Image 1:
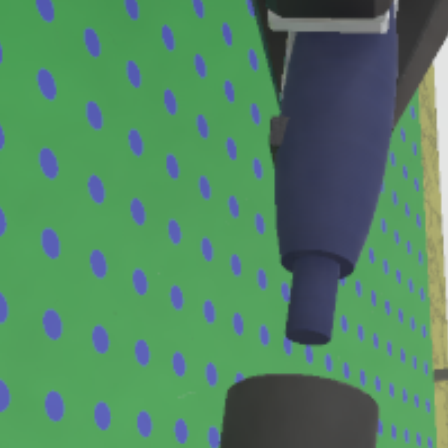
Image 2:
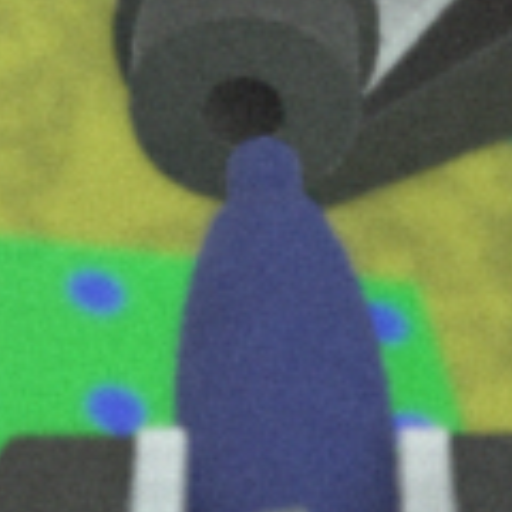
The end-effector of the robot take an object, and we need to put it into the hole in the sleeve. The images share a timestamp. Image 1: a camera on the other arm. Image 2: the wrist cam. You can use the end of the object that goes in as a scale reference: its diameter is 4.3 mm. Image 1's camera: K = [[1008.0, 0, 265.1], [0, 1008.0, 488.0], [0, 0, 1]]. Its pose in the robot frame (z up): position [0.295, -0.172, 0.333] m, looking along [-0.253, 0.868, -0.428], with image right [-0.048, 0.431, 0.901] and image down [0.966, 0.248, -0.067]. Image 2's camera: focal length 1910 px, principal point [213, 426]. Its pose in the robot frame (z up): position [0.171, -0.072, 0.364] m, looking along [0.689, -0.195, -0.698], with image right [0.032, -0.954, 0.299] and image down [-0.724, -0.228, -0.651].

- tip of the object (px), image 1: [307, 338]
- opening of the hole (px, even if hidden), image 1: [303, 399]
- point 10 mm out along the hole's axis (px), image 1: [314, 299]
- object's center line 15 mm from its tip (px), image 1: [327, 188]
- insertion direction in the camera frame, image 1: [-0.12, 0.96, -0.24]
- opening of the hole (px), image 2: [243, 113]
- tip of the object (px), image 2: [263, 167]
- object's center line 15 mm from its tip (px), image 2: [275, 327]
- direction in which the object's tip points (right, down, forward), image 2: [-0.02, -0.66, 0.75]
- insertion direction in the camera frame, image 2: [0.03, -0.67, 0.74]
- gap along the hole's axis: 5.6 mm
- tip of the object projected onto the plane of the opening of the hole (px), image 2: [264, 114]
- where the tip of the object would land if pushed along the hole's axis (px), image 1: [301, 395]
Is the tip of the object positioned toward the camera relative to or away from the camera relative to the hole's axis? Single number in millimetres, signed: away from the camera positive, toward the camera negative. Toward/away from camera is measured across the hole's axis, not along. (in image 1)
-1.2
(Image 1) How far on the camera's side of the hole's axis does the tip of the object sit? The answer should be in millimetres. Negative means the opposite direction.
1.2
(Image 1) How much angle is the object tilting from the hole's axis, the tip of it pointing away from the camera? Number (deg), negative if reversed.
3
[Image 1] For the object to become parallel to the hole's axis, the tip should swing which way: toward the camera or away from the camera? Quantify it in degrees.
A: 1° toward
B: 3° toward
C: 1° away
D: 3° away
B
